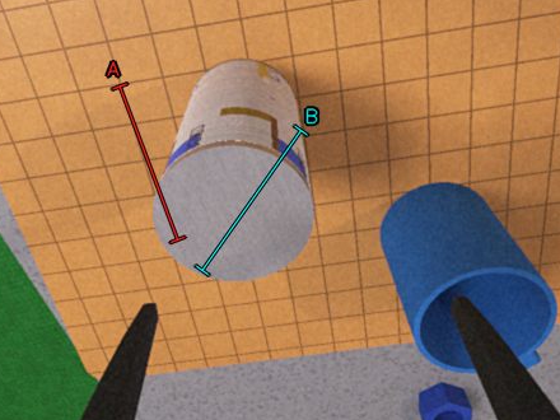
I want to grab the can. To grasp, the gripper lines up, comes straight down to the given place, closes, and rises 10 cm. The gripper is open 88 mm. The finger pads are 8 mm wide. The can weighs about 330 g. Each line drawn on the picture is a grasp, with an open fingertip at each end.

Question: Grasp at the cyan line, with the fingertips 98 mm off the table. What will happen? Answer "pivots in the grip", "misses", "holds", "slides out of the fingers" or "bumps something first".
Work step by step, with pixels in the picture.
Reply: Open fingertips: (202, 270) and (301, 130)
Way in: clear.
The fingers overlap it by 24 mm from their tips.
Width at the pads: 65 mm
Once gripped, the pads press on it about 10° from head-on.
Weight: about 330 g
Center of mass: (239, 152), 9 mm horizontally from the middle of where it's gripped
The pads can hold that.
Answer: holds
